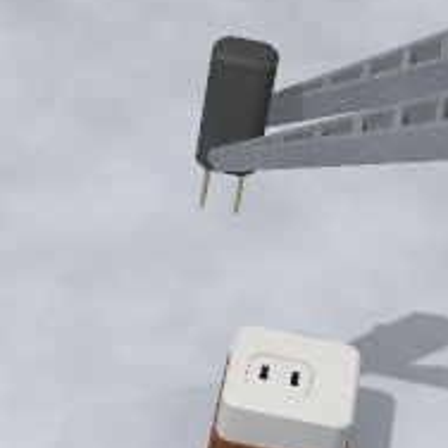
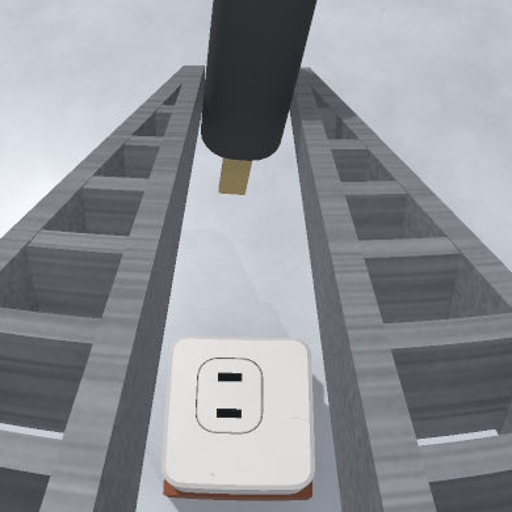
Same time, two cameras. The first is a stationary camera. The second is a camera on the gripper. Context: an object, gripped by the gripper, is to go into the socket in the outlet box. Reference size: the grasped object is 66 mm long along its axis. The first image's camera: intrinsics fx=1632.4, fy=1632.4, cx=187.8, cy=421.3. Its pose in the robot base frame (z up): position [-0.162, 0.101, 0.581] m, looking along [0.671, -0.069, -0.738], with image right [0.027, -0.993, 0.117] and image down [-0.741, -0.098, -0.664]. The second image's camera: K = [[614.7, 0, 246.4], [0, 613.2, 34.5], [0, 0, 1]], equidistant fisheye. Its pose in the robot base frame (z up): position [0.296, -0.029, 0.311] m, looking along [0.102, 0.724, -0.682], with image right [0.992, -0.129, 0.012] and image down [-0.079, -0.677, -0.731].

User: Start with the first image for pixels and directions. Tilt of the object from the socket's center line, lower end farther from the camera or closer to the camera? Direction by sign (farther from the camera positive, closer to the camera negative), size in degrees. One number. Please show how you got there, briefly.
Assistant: If it were straight, the object would be seen about 50° from end-on
It's seen about 56° from end-on
Its top leans 56 - 50 = 6° farther from the camera, so its lower end points closer to the camera
Answer: -6

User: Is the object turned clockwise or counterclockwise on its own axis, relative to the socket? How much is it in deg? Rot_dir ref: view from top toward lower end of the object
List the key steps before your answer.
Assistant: Across its lower end, its midline runs from (200, 202) to (238, 210)
Matched to the socket, that would run from (200, 202) to (238, 210)
So it's rolled about 0°
Answer: 0°

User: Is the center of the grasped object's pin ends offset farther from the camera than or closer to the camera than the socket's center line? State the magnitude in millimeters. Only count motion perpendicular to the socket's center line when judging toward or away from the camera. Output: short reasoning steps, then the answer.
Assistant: The first image: lower end at (219, 206), socket at (279, 375)
The second image: lower end at (232, 170), socket at (229, 395)
Let g be the gap along the axis, d the offset away from the first image's camera, and s the offset to the right in the first image
s ≈ -36.0 mm
In the first image it looks 56.4 mm out along the axis: 0.7 g + 0.71 d + 0.03 s = 56.4
In the second image it looks 3.4 mm across the axis (right is positive): 1.0 d - 0.07 s = 3.4
Solving: g = 81.2 mm, d = 0.9 mm
Answer: 0.9 mm farther
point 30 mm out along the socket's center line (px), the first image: (291, 323)
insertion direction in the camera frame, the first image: [-0.12, 0.66, 0.74]
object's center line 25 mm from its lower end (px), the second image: (243, 104)
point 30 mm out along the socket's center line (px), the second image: (228, 371)
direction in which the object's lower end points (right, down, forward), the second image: [-0.12, 0.73, 0.68]
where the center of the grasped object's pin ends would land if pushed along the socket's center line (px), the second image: (233, 297)
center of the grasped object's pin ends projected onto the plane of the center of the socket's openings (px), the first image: (193, 356)
